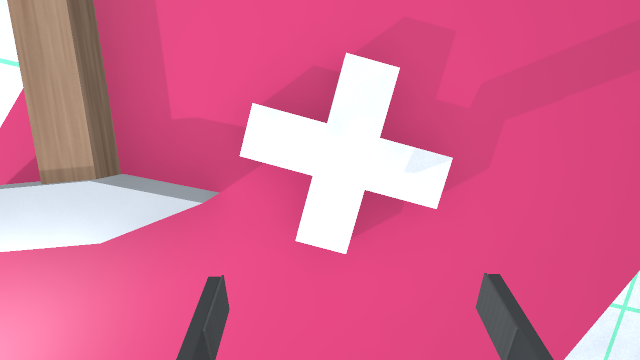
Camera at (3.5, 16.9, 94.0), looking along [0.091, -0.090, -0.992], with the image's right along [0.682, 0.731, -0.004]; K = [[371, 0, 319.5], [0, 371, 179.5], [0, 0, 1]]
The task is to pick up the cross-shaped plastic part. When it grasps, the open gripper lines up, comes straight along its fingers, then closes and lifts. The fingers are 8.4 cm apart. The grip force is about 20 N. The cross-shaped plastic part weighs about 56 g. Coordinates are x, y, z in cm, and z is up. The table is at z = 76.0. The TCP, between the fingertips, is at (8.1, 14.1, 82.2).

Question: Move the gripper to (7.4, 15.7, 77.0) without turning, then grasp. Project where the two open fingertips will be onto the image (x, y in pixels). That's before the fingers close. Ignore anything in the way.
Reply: (270, 211) and (450, 210)

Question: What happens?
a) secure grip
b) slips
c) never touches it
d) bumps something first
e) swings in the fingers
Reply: a

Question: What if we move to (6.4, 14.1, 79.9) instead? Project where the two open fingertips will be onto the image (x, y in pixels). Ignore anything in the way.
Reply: (211, 237) and (426, 235)

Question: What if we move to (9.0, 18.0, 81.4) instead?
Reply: (331, 227) and (574, 225)

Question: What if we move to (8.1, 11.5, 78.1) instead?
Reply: (208, 290) and (395, 289)

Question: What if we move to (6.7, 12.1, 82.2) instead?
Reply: (155, 303) and (407, 301)

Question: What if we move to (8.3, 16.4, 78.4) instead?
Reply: (290, 223) and (486, 221)

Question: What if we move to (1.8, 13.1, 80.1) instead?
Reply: (105, 169) and (328, 167)

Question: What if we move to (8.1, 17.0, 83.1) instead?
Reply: (288, 242) and (566, 240)
